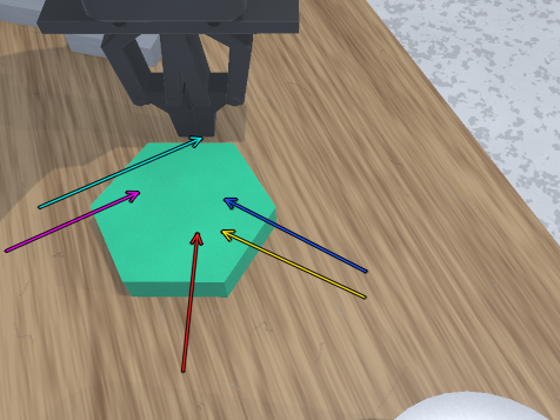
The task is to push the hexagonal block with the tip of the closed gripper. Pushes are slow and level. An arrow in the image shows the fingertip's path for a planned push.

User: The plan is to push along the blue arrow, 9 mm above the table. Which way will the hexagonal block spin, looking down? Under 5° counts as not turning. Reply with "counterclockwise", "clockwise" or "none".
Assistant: counterclockwise

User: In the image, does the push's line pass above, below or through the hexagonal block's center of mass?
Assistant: Above it

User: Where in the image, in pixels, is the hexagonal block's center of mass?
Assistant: [185, 215]

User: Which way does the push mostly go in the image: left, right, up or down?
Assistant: left

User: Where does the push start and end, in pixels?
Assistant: From [366, 271] to [225, 199]
